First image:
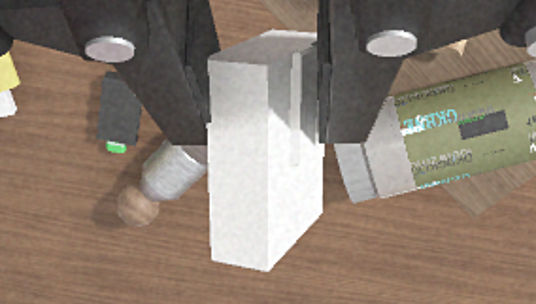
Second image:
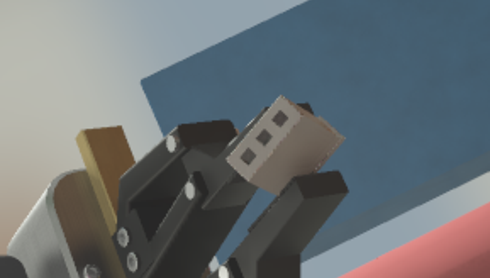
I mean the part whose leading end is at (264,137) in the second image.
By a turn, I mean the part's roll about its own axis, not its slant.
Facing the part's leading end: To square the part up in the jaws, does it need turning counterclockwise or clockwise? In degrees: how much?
clockwise, 21 degrees

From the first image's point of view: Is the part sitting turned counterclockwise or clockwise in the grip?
clockwise

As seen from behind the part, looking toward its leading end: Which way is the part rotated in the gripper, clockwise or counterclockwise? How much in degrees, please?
clockwise, 21 degrees
